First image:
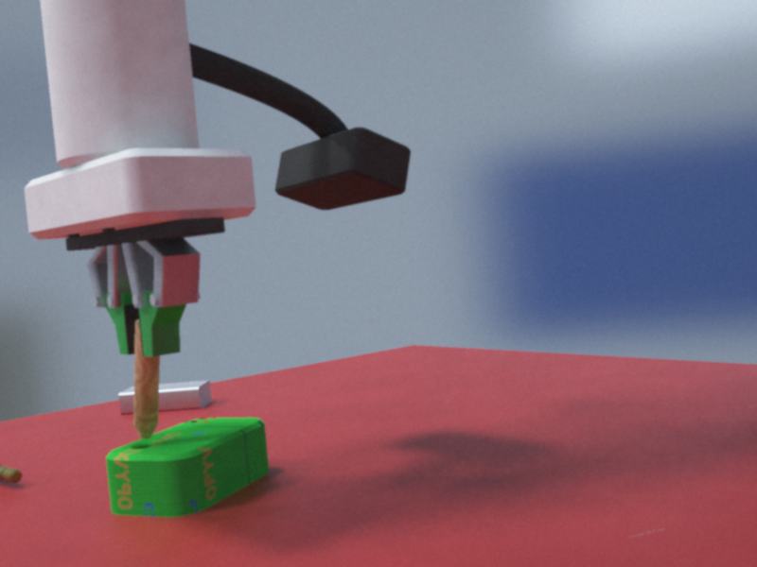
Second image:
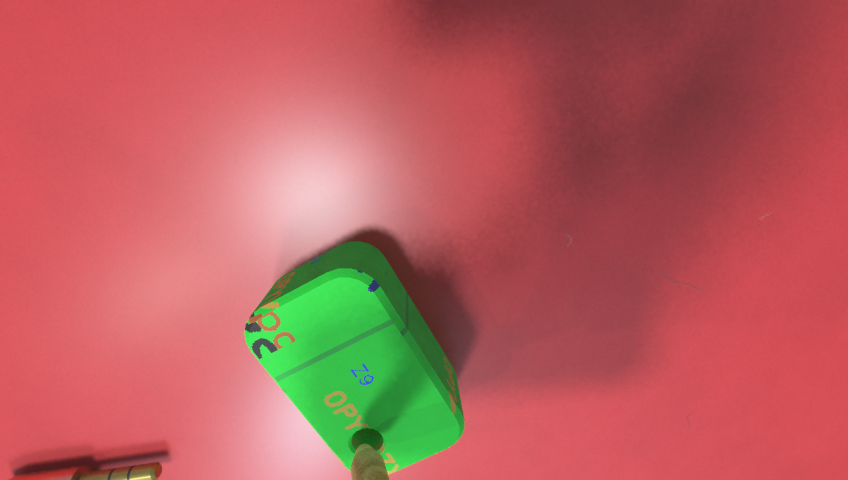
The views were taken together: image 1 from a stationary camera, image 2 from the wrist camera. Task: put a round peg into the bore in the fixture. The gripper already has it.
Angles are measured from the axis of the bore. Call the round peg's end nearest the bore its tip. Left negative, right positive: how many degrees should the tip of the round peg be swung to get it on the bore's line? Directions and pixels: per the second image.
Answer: 17°
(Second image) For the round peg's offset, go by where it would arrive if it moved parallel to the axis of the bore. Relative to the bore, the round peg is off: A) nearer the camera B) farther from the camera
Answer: A
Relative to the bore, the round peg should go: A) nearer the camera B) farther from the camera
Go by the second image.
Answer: B
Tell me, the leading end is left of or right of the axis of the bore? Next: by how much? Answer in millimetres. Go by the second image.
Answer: 1 mm left
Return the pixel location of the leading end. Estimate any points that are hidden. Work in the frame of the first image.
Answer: [145, 436]
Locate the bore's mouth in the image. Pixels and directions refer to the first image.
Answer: [145, 445]
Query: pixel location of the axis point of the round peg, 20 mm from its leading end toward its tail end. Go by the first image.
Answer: [146, 394]
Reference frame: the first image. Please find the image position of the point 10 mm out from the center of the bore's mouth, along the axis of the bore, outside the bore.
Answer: [142, 422]
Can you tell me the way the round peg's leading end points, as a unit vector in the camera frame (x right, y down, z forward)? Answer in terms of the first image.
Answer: [-0.09, 0.96, 0.27]
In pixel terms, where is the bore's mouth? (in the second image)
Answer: [367, 443]
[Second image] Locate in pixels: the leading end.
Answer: [363, 449]
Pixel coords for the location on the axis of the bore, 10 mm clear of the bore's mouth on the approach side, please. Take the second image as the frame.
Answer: [363, 469]
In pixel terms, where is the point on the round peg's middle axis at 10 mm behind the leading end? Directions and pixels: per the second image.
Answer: [369, 476]
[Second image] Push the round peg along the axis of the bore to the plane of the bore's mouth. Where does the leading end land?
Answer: [364, 440]
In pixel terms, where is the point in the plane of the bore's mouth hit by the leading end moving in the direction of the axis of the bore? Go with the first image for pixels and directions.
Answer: [146, 444]
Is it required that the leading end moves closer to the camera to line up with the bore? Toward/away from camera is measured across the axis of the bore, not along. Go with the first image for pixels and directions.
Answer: Yes
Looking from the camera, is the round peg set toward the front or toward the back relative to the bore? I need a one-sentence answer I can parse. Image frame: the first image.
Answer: It is set toward the back.
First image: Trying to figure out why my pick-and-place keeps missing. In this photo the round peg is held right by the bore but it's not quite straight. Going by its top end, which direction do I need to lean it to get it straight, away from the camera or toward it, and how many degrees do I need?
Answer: Away from the camera, 16°
